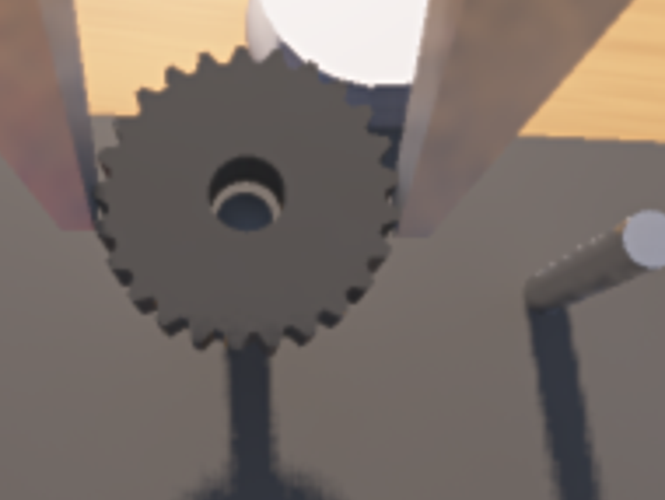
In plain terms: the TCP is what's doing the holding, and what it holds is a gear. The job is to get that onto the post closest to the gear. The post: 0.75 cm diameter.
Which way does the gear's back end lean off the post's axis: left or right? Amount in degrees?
0°
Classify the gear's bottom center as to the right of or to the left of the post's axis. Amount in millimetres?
0.1 mm right
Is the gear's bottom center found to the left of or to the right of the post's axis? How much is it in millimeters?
0.1 mm right
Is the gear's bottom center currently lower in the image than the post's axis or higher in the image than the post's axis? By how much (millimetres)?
0.0 mm
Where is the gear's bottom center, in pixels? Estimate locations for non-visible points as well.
(245, 217)
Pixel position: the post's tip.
(244, 220)
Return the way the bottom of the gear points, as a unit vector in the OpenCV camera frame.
[-0.05, 0.24, 0.97]
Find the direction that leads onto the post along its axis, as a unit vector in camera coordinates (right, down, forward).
[-0.05, 0.24, 0.97]
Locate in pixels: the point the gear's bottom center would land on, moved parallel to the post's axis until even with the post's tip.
(245, 220)
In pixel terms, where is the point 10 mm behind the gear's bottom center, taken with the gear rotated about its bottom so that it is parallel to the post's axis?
(246, 202)
